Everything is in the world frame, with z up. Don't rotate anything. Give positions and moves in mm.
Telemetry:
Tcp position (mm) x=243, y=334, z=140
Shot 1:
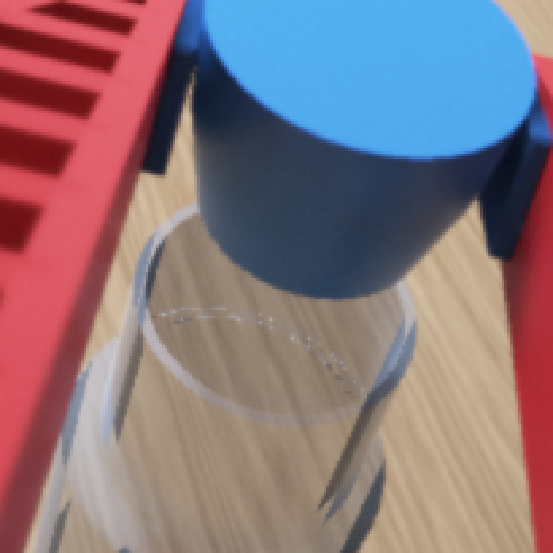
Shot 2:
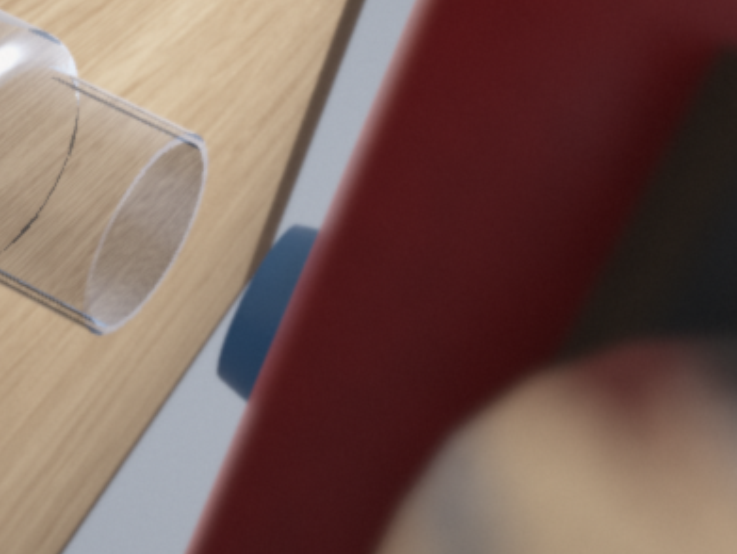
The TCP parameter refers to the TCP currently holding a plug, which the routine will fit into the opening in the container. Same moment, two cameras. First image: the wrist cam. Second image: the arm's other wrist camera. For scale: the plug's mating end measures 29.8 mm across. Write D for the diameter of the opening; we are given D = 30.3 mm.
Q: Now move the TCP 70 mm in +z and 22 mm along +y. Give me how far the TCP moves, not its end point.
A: x=0, y=22, z=70
